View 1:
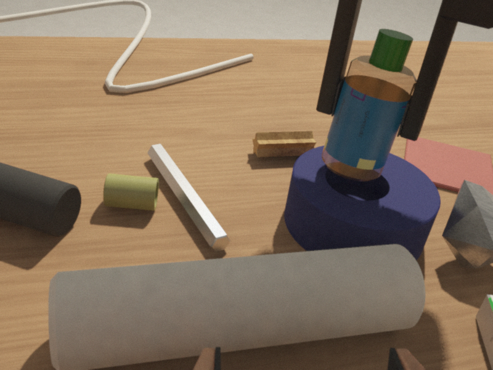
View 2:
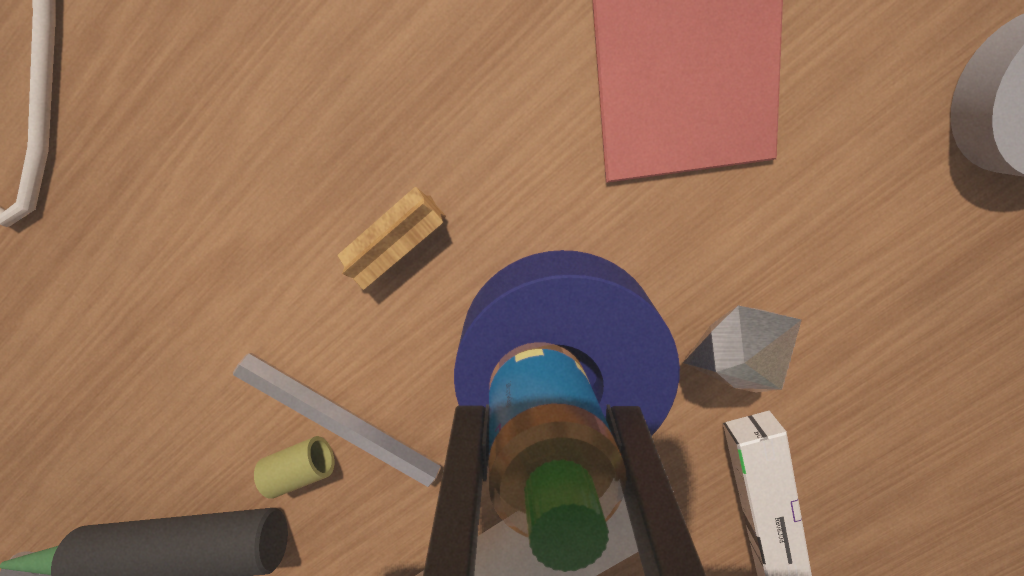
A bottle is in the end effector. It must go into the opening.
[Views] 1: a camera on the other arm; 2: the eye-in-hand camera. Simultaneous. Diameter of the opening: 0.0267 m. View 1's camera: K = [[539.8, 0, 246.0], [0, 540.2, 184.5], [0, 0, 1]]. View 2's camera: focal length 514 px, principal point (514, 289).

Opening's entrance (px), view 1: (357, 181)
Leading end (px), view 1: (350, 167)
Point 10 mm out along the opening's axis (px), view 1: (363, 160)
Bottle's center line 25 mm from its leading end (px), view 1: (369, 112)
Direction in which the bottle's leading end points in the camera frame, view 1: [-0.20, 0.84, 0.50]
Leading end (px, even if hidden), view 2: (537, 385)
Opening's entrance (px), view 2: (554, 388)
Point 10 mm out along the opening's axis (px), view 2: (557, 409)
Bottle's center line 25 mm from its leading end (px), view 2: (547, 434)
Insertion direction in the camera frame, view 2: [0.00, -0.35, 0.94]
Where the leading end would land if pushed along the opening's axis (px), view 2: (537, 378)
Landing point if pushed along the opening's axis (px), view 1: (348, 174)
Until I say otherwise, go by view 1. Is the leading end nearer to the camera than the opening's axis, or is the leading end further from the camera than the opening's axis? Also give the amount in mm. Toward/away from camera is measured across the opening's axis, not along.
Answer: Further, 3.6 mm
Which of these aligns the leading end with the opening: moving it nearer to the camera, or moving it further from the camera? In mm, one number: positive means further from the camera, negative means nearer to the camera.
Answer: -3.6
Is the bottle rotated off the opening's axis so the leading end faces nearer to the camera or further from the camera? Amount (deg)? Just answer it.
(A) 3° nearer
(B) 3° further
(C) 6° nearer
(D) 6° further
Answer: C
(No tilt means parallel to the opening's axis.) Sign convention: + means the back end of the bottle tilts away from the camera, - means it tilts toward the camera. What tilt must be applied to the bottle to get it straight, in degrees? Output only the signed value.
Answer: -6
